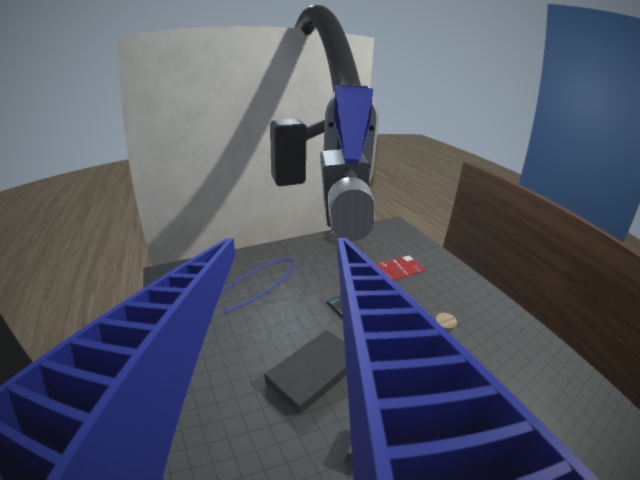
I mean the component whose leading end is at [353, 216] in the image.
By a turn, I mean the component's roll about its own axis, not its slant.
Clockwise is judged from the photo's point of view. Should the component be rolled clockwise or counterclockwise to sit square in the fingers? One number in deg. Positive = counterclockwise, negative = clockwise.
-7
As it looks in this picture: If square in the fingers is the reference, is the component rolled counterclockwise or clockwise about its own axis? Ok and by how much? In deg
7° counterclockwise
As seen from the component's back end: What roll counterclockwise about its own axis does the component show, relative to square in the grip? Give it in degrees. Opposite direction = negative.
-7
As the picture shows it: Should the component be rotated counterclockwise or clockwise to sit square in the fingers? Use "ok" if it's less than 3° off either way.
clockwise
